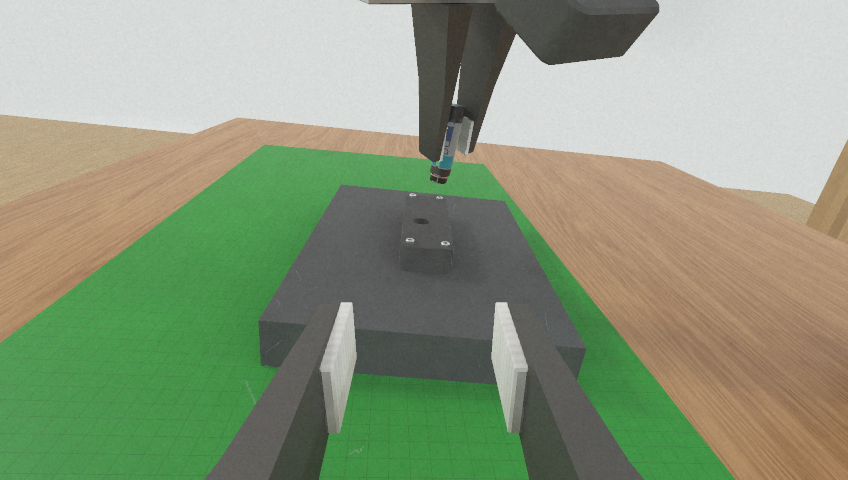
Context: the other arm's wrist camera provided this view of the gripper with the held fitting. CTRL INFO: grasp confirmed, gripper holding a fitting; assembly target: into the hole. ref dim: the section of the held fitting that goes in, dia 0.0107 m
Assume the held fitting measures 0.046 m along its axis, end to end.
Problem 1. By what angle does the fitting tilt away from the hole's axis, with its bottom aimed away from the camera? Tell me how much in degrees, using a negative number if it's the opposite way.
-1

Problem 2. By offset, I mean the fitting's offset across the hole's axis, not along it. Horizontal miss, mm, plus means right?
7.9 mm

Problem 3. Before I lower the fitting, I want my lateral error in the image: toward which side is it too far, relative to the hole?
The right.

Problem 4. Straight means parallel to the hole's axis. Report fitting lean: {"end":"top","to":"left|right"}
{"end":"top","to":"right"}

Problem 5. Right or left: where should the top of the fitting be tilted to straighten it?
left

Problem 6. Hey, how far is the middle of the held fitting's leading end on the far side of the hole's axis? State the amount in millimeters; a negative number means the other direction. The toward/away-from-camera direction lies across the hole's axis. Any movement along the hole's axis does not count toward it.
-5.7

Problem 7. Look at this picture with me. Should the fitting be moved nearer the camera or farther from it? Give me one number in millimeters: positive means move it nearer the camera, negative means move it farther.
-5.7 mm

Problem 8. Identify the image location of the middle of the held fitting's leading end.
[438, 181]

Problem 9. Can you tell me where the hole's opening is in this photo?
[421, 220]

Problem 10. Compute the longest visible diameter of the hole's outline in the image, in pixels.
17

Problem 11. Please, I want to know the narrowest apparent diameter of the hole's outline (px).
6

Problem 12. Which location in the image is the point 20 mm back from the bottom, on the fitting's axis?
[445, 149]

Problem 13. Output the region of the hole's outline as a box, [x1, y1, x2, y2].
[412, 217, 429, 223]

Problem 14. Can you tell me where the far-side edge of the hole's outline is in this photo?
[421, 217]

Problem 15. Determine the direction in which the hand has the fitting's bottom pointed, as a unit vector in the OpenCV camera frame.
[-0.20, 0.90, 0.38]

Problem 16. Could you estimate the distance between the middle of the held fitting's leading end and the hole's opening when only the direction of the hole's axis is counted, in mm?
29.6

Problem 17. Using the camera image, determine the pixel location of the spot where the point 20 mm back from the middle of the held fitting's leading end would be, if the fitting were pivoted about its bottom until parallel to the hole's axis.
[441, 149]

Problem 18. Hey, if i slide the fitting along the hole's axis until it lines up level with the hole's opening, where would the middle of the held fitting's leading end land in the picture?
[432, 225]

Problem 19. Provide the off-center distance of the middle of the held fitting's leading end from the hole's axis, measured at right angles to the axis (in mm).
9.7
